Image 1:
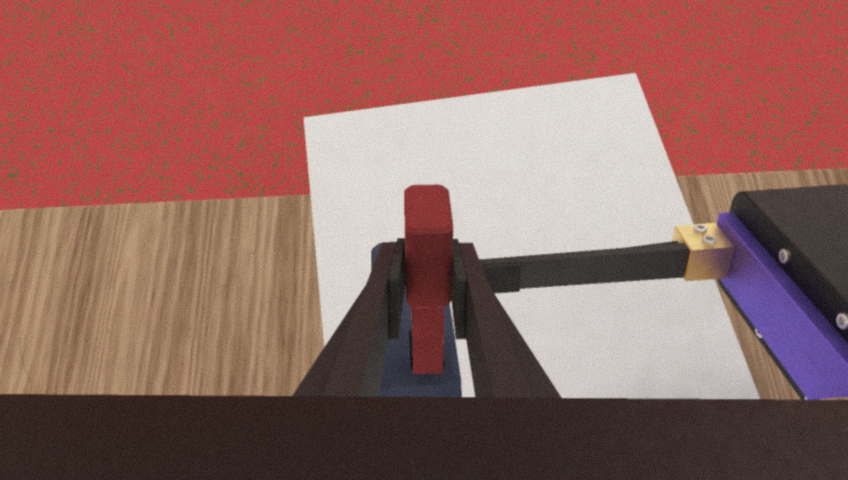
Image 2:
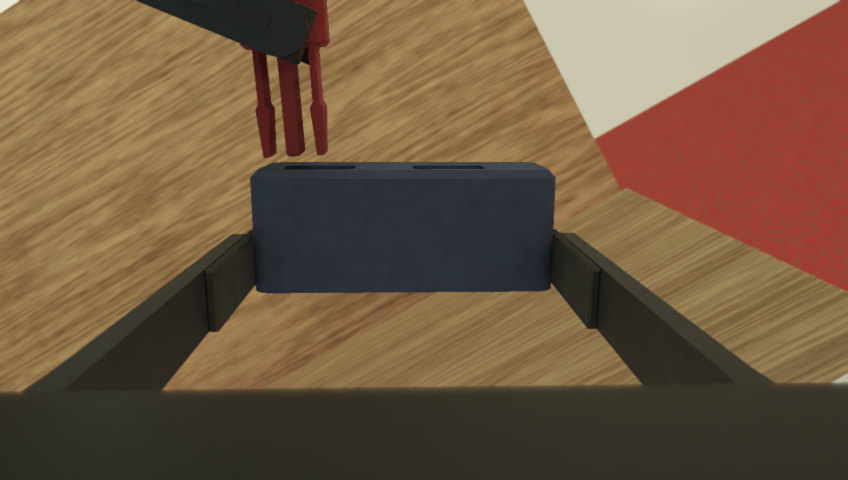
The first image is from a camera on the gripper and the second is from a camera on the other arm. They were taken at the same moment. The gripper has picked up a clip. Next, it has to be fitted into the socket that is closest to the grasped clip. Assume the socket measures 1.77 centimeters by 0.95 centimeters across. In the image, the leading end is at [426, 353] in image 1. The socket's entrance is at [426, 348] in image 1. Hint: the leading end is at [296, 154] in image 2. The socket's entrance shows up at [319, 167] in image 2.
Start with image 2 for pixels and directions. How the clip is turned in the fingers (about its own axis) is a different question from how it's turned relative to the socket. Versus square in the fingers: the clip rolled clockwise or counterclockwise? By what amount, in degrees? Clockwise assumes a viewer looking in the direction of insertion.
3 degrees counterclockwise
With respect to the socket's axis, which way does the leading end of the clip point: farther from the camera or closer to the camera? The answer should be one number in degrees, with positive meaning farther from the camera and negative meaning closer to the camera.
2
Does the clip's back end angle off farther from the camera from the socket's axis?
No
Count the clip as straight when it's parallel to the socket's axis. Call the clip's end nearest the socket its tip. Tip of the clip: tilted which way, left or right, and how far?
3° to the right
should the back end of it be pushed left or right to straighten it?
right
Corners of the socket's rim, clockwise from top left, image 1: [408, 328], [440, 326], [445, 369], [411, 372]
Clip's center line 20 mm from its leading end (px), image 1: [427, 298]
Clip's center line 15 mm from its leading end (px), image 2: [290, 92]
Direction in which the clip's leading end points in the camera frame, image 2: [0.04, 0.97, 0.26]
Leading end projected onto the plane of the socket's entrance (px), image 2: [296, 167]
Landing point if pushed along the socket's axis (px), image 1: [427, 362]
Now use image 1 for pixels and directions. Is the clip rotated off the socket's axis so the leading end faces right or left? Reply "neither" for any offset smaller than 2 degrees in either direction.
Left
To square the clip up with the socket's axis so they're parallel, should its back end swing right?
No
